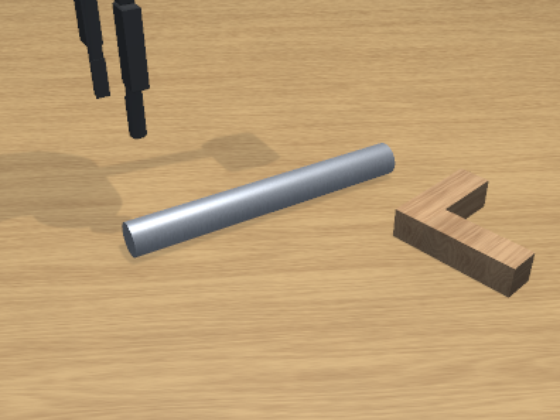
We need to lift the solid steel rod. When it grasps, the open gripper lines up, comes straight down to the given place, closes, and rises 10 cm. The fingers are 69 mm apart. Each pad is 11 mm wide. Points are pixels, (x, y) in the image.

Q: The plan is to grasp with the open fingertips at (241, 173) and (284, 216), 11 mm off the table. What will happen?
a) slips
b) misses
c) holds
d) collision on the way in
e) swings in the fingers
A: c
